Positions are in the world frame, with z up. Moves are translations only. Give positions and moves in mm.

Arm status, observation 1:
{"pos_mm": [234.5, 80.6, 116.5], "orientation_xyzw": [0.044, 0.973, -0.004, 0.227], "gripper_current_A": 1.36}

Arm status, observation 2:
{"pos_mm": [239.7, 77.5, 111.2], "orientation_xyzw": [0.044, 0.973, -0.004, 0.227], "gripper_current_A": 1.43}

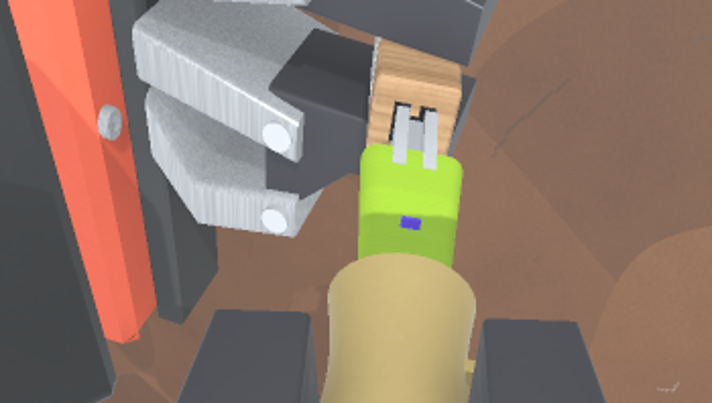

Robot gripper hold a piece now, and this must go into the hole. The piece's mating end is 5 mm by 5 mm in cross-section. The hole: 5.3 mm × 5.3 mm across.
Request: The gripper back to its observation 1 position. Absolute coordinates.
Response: [234.5, 80.6, 116.5]

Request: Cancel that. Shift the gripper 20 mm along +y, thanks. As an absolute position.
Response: [239.7, 97.5, 111.2]
